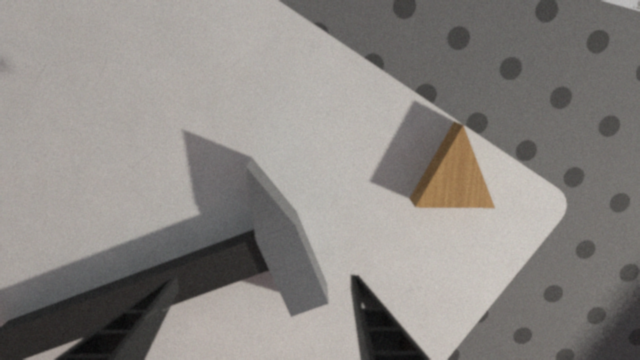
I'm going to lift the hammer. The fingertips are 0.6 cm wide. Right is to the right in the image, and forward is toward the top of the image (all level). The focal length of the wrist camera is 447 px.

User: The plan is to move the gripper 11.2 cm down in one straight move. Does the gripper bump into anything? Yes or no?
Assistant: Yes

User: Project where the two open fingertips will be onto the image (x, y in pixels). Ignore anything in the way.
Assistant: [229, 198] and [336, 197]
